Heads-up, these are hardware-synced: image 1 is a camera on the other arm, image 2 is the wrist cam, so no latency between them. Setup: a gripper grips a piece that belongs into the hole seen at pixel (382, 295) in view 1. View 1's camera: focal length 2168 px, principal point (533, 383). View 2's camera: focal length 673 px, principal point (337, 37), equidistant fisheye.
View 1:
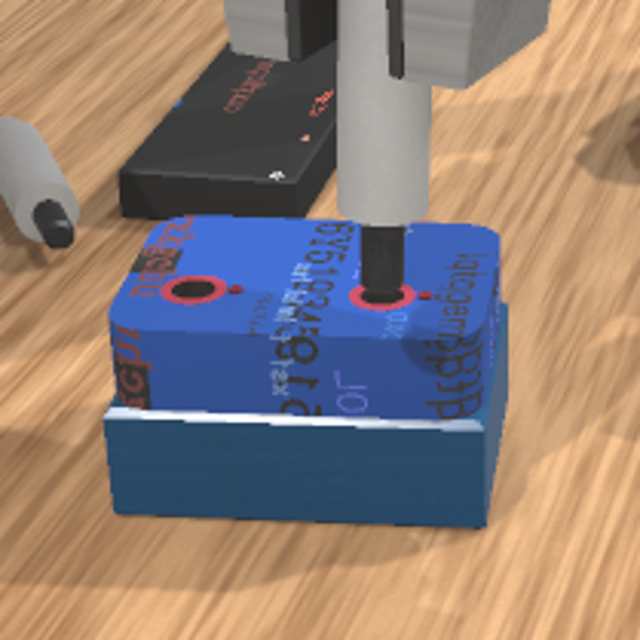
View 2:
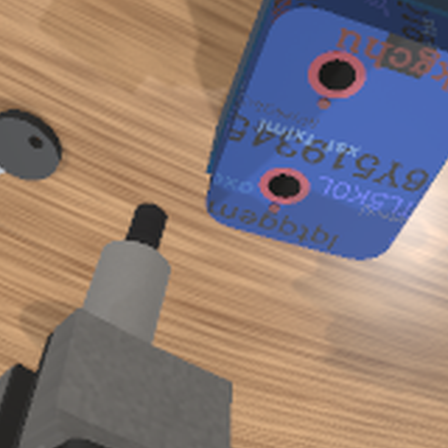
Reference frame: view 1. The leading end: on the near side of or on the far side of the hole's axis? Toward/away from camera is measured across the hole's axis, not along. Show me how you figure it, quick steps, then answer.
View 1: leading end at (381, 287), hole at (382, 295)
View 2: leading end at (152, 210), hole at (284, 186)
Let g be the gap along the axis, d the offset away from view 1's camera, and s the offset to the right in view 1
s ≈ -0.1 mm
In view 1 it looks 1.1 mm out along the axis: 0.9 g + 0.44 d = 1.1
In view 2 it looks -21.3 mm across the axis (right is positive): 0.99 d - 0.11 s = -21.3
Solving: g = 11.7 mm, d = -21.5 mm
=> Near side
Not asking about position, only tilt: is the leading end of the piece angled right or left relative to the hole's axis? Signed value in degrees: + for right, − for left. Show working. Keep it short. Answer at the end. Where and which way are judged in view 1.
Leading end at (381, 287)
30 mm back along its center line: (385, 59)
If it were straight, that would be at (372, 56)
The difference has a component of 12.4 px right
At about 8.59 px/mm, that's 12.4 / 8.59 = 1.4 mm
Its back end leans asin(1.4 / 30) = 3° that way, so its leading end points left
=> -3
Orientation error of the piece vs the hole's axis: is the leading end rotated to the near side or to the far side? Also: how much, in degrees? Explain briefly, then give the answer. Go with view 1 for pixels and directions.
If it were straight, the piece would be seen about 64° from end-on
It's seen about 62° from end-on
Its back end leans 64 - 62 = 2° to the near side, so its leading end points to the far side
=> Far side, 2°
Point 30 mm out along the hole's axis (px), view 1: (374, 85)
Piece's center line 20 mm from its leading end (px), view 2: (121, 310)
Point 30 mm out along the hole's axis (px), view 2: (272, 325)
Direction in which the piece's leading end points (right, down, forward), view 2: [0.04, -0.55, 0.83]
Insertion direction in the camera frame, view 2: [0.00, -0.52, 0.86]
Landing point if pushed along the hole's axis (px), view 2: (165, 163)
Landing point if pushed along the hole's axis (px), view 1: (384, 370)
